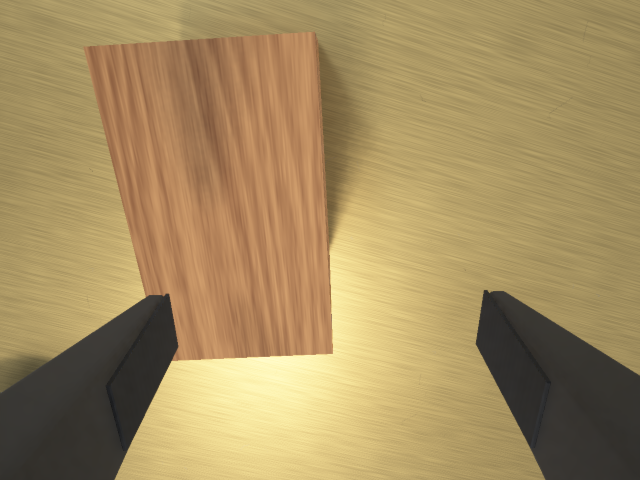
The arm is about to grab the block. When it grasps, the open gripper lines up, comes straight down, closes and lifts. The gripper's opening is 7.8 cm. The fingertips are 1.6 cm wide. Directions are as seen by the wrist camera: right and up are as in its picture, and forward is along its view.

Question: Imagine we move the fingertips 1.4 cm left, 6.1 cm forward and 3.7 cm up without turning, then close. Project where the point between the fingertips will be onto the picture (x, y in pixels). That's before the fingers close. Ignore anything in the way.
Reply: (288, 197)

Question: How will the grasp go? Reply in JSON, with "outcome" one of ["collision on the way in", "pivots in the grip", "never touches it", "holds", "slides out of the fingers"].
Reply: {"outcome": "collision on the way in"}
